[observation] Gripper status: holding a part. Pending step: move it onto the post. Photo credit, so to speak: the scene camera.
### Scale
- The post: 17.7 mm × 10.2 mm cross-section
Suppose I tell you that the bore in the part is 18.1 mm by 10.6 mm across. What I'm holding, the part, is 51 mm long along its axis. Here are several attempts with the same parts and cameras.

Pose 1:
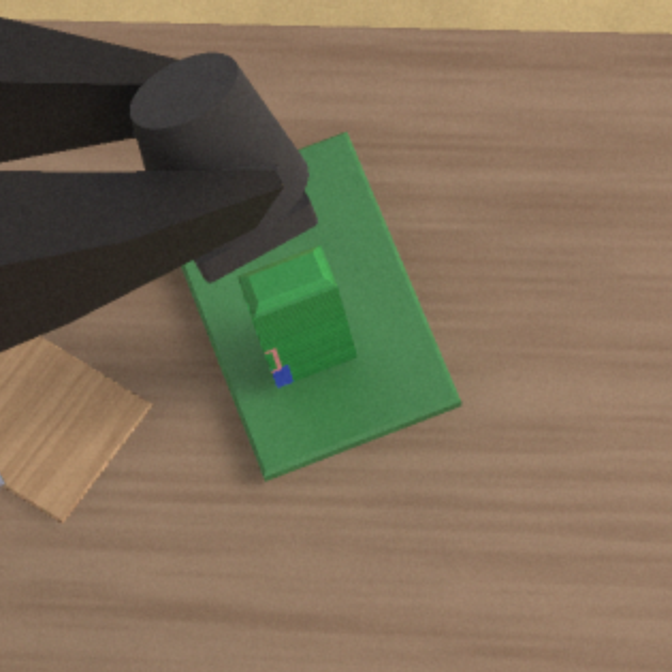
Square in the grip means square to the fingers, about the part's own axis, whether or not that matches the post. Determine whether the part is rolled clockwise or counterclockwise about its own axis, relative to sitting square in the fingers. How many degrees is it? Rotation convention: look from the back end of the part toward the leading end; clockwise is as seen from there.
0 deg
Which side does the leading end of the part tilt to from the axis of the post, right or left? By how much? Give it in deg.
Right, 3 deg
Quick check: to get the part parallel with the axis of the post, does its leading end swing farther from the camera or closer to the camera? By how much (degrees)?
0 deg
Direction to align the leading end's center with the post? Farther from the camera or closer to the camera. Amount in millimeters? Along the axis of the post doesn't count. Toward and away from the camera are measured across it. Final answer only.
Farther, 2.1 mm
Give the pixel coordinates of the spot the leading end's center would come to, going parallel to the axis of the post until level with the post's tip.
(268, 292)
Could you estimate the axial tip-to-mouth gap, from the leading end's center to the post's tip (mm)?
30.3 mm

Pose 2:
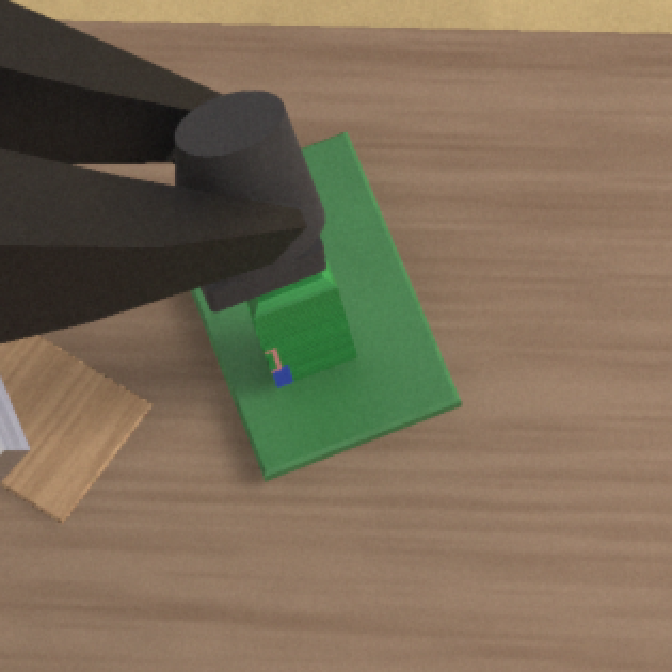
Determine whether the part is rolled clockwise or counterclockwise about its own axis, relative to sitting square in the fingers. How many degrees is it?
0 deg
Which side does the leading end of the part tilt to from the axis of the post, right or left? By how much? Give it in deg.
Left, 4 deg
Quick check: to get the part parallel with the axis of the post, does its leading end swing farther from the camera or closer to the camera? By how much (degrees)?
0 deg
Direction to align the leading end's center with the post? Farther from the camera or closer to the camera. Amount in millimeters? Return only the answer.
Farther, 0.1 mm
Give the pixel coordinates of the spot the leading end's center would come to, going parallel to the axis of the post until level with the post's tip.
(263, 284)
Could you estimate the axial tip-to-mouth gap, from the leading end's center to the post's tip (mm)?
11.8 mm

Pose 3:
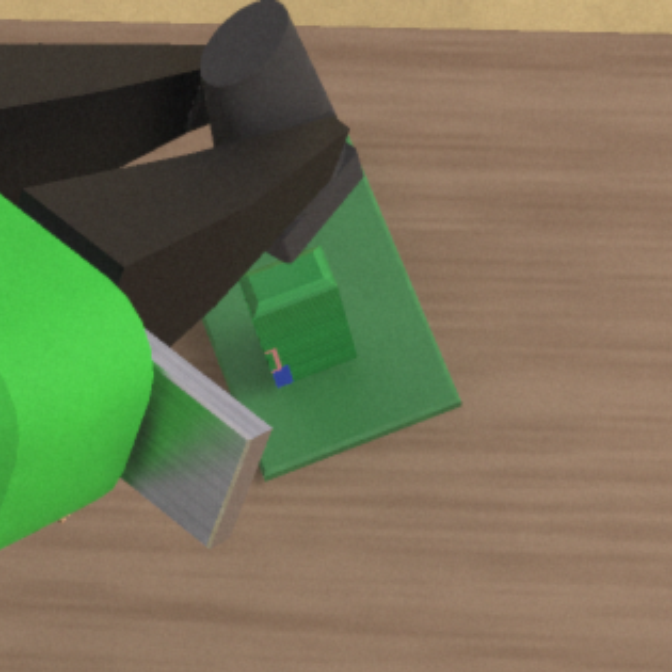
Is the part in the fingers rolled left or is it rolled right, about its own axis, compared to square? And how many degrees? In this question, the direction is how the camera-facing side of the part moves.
Right, 5 deg
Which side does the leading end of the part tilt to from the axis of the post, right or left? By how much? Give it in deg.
Right, 1 deg
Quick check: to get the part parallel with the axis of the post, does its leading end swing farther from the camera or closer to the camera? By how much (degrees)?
Farther, 6 deg
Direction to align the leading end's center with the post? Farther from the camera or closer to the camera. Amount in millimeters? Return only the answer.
Closer, 1.5 mm
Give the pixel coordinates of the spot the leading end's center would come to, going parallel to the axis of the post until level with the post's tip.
(311, 262)
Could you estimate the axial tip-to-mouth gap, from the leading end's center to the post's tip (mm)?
25.6 mm

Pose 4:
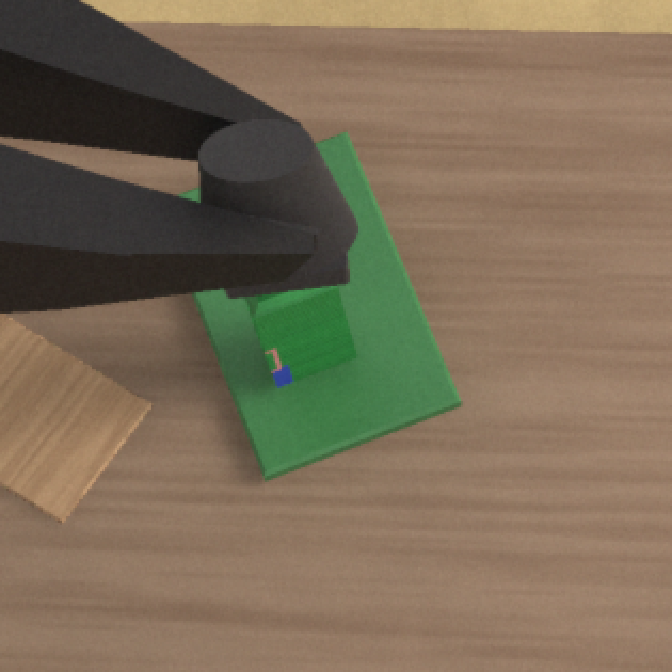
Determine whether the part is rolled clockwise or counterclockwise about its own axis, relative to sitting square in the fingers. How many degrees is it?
0 deg
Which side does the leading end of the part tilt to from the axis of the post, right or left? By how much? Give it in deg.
Left, 1 deg
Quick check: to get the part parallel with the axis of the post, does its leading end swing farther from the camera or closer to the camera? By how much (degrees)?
Closer, 7 deg
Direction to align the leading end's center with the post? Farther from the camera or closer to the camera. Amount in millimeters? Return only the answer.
Farther, 1.4 mm
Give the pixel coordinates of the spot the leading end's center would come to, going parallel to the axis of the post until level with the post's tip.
(293, 281)
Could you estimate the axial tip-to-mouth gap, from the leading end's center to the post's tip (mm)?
12.8 mm

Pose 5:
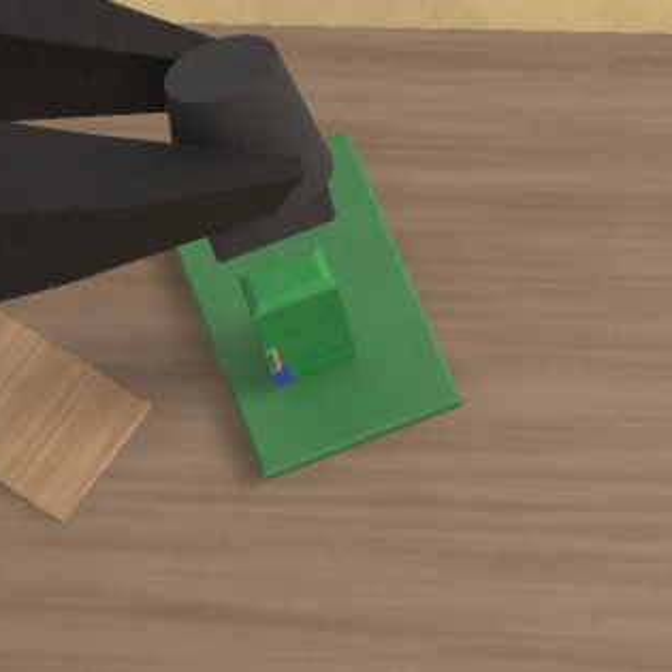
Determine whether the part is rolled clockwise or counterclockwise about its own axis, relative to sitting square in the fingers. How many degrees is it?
0 deg
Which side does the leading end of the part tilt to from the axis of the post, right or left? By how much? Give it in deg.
0 deg
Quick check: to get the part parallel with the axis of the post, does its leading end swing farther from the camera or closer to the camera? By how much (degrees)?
0 deg
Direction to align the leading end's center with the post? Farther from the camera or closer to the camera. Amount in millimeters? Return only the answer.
0.0 mm
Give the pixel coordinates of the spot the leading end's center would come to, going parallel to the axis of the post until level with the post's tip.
(285, 277)
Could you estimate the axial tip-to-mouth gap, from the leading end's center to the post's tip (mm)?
29.9 mm

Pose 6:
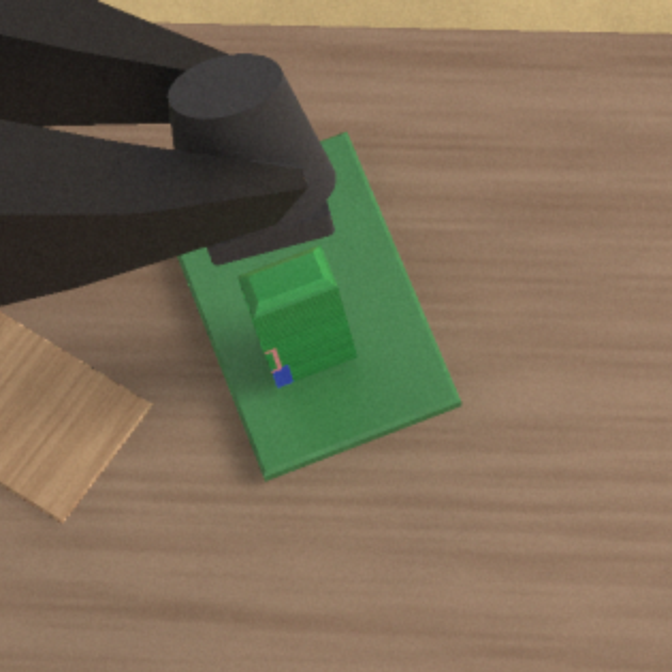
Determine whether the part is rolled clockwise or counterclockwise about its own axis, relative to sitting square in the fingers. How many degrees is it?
Clockwise, 6 deg
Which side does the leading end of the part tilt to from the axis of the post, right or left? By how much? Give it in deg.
0 deg
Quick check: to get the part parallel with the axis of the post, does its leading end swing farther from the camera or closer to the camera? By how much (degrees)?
Closer, 2 deg
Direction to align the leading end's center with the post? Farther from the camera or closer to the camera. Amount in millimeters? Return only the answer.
Closer, 1.7 mm
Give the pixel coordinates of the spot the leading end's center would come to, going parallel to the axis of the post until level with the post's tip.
(282, 270)
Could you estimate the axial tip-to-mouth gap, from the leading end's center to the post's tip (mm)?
24.1 mm

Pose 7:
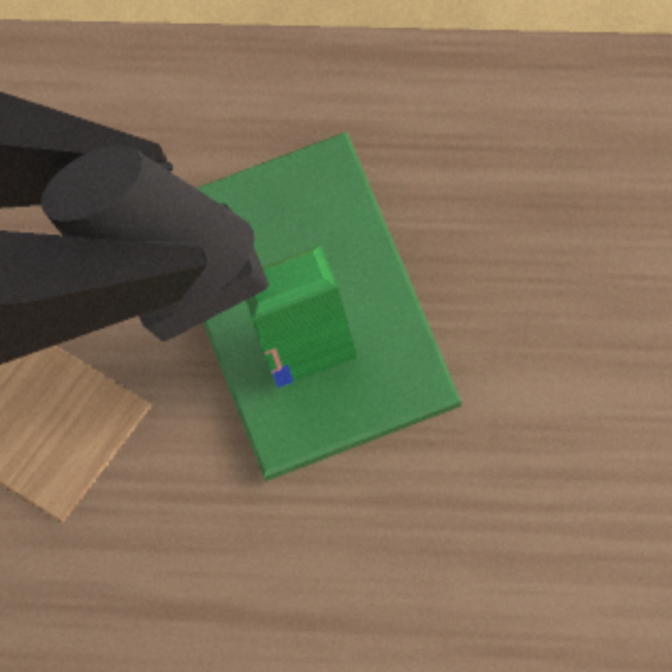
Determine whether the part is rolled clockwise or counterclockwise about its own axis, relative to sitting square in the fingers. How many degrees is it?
0 deg
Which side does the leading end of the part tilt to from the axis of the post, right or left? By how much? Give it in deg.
Right, 14 deg
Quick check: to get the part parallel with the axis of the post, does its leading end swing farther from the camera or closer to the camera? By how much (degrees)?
Closer, 1 deg
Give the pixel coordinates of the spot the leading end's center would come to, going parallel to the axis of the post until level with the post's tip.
(210, 302)
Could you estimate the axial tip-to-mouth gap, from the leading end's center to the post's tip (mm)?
9.5 mm

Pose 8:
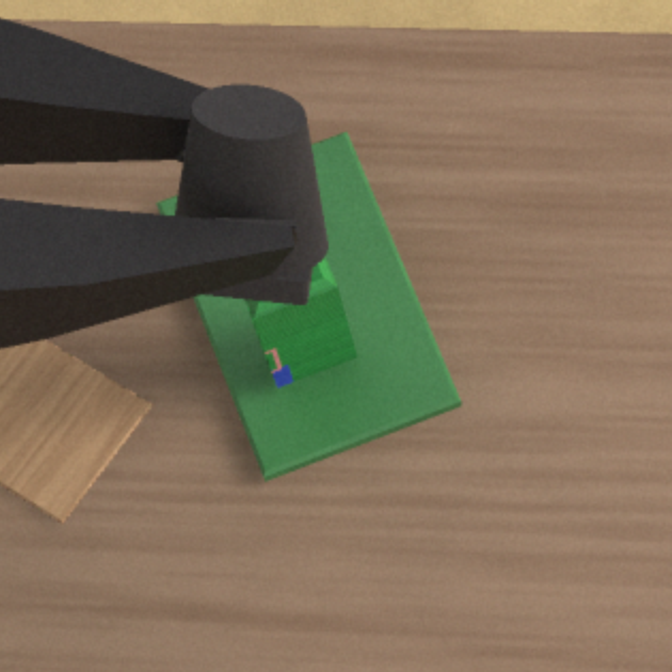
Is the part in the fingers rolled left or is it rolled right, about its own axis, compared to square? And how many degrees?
Left, 17 deg
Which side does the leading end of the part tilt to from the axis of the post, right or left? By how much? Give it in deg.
Left, 9 deg
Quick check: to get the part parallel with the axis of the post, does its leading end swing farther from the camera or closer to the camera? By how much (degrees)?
Farther, 3 deg
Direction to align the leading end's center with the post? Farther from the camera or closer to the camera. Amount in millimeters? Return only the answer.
Farther, 0.4 mm
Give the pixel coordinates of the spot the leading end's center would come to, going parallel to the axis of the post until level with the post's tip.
(258, 287)
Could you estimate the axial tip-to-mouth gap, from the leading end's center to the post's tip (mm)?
10.5 mm
